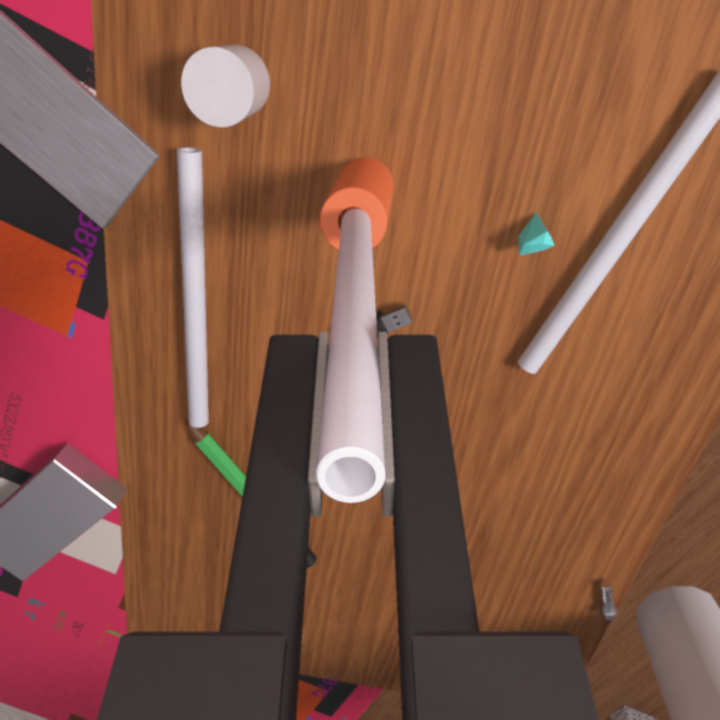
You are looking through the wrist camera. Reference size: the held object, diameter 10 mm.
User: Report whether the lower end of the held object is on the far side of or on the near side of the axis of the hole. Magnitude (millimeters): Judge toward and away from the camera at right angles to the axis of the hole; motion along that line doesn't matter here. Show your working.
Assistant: Tip at (356, 223), hole at (353, 221)
Gap along the axis ≈ 2.3 mm
Pushed straight in, it lands at (356, 221)
Its miss has a component of 1.5 px to the near side
Scale that way ≈ 2.83 px/mm
Offset = 1.5 / 2.83 = 0.5 mm
Answer: 0.5 mm to the near side
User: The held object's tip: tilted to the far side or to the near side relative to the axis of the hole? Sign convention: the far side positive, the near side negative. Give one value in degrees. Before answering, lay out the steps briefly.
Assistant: Tip at (356, 223)
50 mm back along its center line: (355, 272)
If it were straight, that would be at (338, 276)
The difference has a component of 8.6 px to the near side
At about 3.46 px/mm, that's 8.6 / 3.46 = 2.5 mm
Its tail end leans asin(2.5 / 50) = 3° that way, so its tip points to the far side
Answer: 3
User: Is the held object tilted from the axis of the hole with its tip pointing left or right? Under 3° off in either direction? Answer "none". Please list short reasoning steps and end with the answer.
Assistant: Tip at (356, 223)
50 mm back along its center line: (355, 272)
If it were straight, that would be at (338, 276)
The difference has a component of 14.3 px right
At about 3.7 px/mm, that's 14.3 / 3.7 = 3.9 mm
Its tail end leans asin(3.9 / 50) = 4° that way, so its tip points left
Answer: Left
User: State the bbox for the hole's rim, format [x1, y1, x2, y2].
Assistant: [337, 206, 368, 236]
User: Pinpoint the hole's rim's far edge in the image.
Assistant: (348, 236)
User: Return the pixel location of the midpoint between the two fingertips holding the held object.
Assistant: (353, 349)
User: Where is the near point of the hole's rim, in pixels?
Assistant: (357, 207)
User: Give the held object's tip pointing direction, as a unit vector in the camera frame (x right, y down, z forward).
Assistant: [0.00, -0.46, 0.89]
